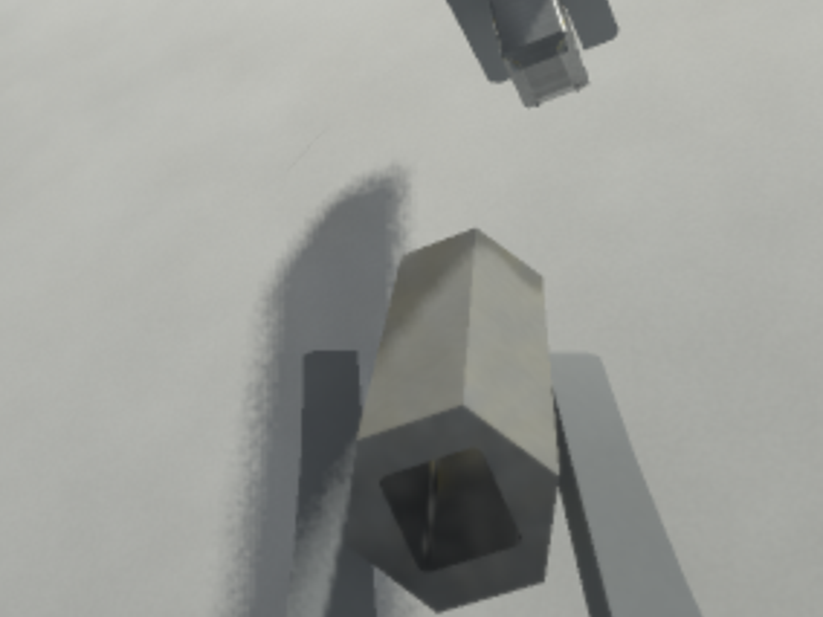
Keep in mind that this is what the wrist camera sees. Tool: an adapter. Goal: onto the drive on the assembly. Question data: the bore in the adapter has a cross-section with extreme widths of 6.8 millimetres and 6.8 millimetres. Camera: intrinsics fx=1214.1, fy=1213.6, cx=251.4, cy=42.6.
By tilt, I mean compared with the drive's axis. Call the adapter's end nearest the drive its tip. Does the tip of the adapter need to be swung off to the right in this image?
No.

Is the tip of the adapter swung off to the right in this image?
Yes.

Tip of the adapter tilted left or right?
Right

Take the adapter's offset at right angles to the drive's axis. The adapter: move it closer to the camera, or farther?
Closer

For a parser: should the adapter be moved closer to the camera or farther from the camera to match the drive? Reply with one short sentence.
It should be moved closer to the camera.

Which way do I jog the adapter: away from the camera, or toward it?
toward

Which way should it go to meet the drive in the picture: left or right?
Right

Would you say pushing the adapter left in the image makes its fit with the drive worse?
Yes

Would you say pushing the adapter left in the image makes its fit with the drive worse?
Yes

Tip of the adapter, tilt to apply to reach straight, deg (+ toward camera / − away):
19°
